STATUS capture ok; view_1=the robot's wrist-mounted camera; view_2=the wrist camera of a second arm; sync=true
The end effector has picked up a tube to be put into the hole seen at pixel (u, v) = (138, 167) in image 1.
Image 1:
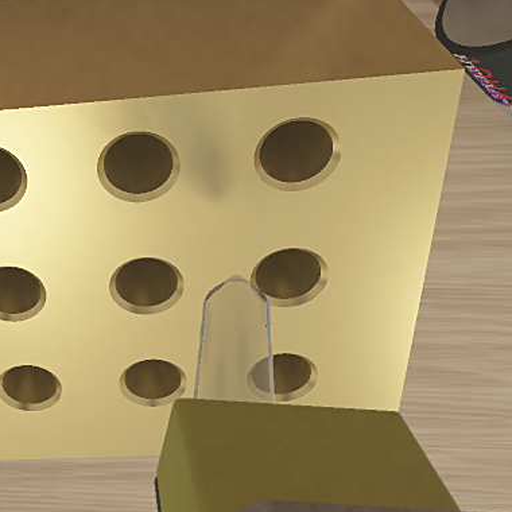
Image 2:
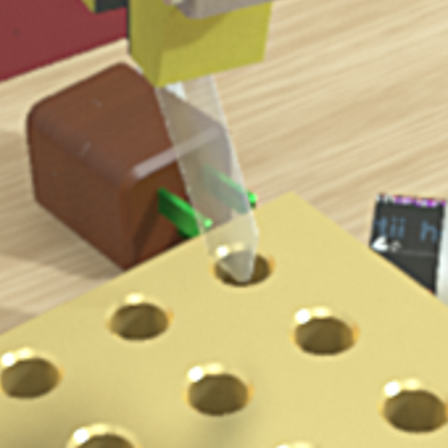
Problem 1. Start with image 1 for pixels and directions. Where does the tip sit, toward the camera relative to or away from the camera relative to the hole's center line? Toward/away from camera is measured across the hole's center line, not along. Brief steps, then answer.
Image 1: tip at (236, 281), hole at (138, 167)
Image 2: tip at (243, 278), hole at (138, 317)
Let g be the gap along the axis, d the offset away from image 1's camera, and s the offset to the right in image 1
s ≈ 11.2 mm
In image 1 it looks 16.9 mm out along the axis: 0.51 g + 0.85 d - 0.08 s = 16.9
In image 2 it looks 5.2 mm out along the axis: 0.74 g - 0.53 d + 0.41 s = 5.2
Solving: g = 11.1 mm, d = 14.3 mm
Final answer: away
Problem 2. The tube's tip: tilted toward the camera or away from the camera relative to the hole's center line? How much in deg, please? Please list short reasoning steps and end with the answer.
If it were straight, the tube would be seen about 40° from end-on
It's seen about 29° from end-on
Its back end leans 40 - 29 = 11° toward the camera, so its tip points away from the camera
Final answer: away, 11 degrees
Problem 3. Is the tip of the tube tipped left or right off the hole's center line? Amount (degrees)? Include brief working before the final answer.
Tip at (236, 281)
20 mm back along its center line: (234, 364)
If it were straight, that would be at (260, 386)
The difference has a component of 22.6 px left
At about 8.65 px/mm, that's 22.6 / 8.65 = 2.6 mm
Its back end leans asin(2.6 / 20) = 7° that way, so its tip points right
Final answer: right, 7 degrees
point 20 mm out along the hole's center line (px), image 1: (144, 250)
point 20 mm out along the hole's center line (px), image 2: (131, 226)
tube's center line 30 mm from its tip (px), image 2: (197, 127)
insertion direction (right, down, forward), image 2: [0.06, 0.74, 0.67]
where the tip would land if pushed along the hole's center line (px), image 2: (244, 327)
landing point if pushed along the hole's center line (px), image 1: (226, 235)
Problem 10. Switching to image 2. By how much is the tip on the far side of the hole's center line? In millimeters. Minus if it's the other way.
-3.6
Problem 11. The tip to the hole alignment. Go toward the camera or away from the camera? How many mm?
away, 3.6 mm
